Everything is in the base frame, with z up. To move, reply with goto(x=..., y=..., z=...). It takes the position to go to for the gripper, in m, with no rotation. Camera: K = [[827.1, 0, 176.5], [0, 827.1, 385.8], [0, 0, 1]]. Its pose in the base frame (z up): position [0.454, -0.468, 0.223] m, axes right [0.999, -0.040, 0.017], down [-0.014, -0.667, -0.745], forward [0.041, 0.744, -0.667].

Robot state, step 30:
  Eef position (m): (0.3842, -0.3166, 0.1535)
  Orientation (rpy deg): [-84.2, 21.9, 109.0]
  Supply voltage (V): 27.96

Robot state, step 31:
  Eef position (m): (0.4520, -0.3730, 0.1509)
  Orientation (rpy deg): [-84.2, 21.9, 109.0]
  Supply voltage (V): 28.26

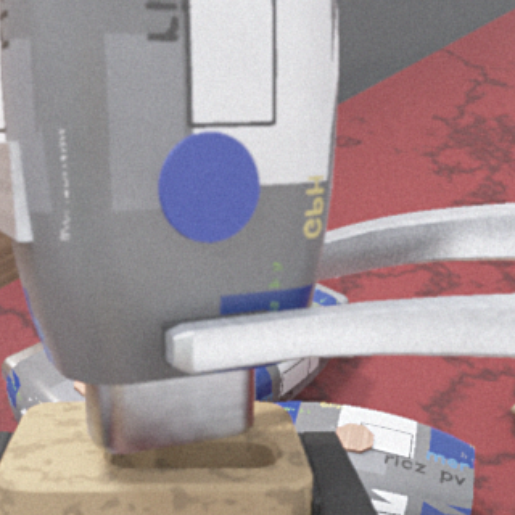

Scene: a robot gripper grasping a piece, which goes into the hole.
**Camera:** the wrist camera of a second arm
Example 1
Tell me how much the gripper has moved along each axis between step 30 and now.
(0.0678, -0.0564, -0.0026)

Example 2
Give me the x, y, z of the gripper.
(0.4520, -0.3730, 0.1509)
